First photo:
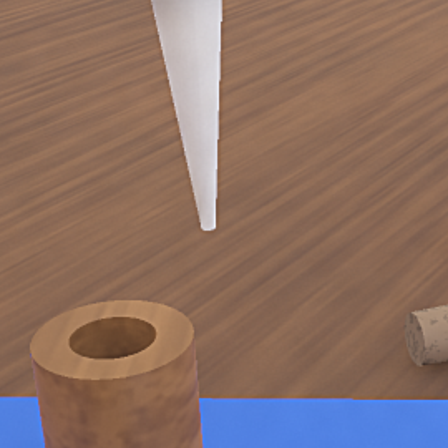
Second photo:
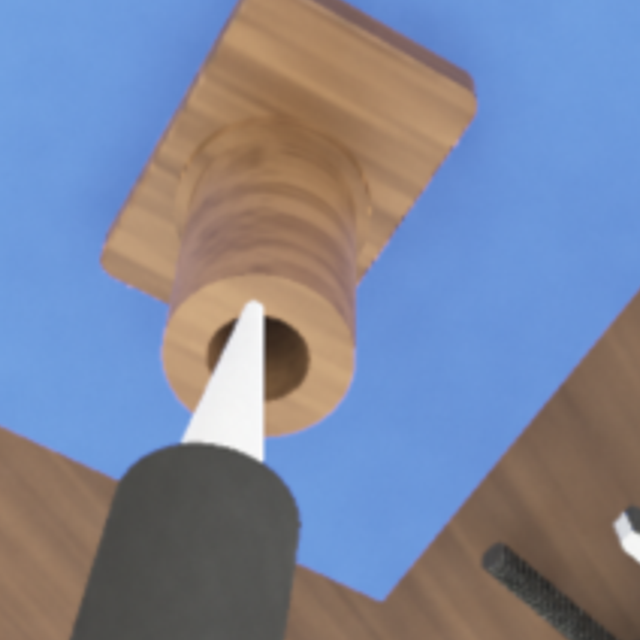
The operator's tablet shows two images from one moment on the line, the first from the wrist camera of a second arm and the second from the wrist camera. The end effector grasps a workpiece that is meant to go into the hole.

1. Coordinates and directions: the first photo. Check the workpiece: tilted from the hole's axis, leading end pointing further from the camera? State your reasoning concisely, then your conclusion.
If it were straight, the workpiece would be seen about 66° from end-on
It's seen about 70° from end-on
Its rear end leans 70 - 66 = 4° further from the camera, so its leading end points nearer to the camera
Answer: No
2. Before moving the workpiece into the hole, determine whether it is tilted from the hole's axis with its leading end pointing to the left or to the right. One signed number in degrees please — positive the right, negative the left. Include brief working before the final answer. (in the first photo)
Leading end at x=208, y=228
30 mm back along its center line: x=189, y=28
If it were straight, that would be at x=194, y=31
The difference has a component of 4.5 px to the left
At about 7.2 px/mm, that's 4.5 / 7.2 = 0.6 mm
Its rear end leans asin(0.6 / 30) = 1° that way, so its leading end points to the right
Answer: 1
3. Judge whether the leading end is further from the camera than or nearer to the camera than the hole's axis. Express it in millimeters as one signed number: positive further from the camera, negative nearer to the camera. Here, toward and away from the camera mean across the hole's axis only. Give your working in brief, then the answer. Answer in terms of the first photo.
The first photo: leading end at x=208, y=228, hole at x=112, y=337
The second photo: leading end at x=254, y=309, hole at x=258, y=359
Let g be the gap along the axis, d the offset away from the first photo's camera, and s the offset to the right in the first photo
s ≈ 15.7 mm
In the first photo it looks 14.7 mm out along the axis: 0.88 g + 0.48 d - 0.02 s = 14.7
In the second photo it looks -1.0 mm across the axis (right is positive): -0.98 d + 0.21 s = -1.0
Solving: g = 14.7 mm, d = 4.4 mm
Answer: 4.4
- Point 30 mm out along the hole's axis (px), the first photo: x=91, y=150
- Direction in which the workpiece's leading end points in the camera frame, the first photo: [0.03, 0.92, 0.40]
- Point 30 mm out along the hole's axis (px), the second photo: x=243, y=509
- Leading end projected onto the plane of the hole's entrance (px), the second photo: x=261, y=244
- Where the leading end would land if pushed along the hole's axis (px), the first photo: x=214, y=314
